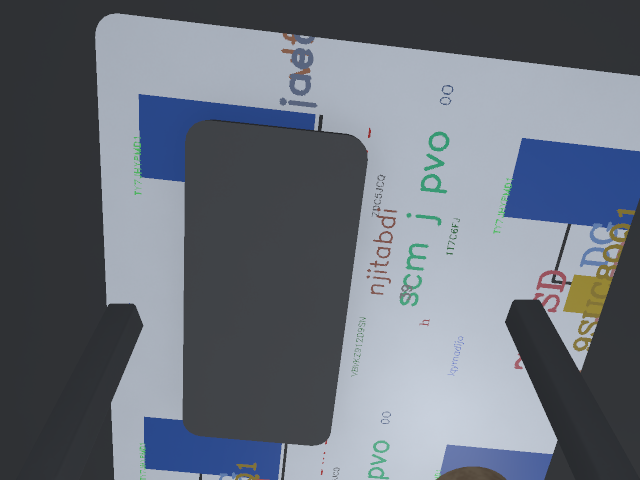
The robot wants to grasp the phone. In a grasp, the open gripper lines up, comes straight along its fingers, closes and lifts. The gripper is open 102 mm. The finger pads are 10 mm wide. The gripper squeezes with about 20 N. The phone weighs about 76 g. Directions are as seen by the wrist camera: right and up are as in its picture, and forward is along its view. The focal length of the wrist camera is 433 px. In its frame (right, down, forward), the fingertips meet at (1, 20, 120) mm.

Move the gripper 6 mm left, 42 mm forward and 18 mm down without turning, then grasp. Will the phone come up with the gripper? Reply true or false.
false
